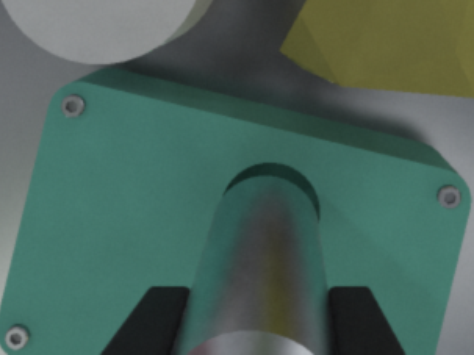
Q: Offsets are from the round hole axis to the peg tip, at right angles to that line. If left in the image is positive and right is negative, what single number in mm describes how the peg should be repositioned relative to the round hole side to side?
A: -0.8 mm
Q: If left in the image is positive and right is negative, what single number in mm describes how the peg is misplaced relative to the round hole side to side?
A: +0.8 mm
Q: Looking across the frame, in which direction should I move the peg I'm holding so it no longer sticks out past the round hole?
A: To the right.
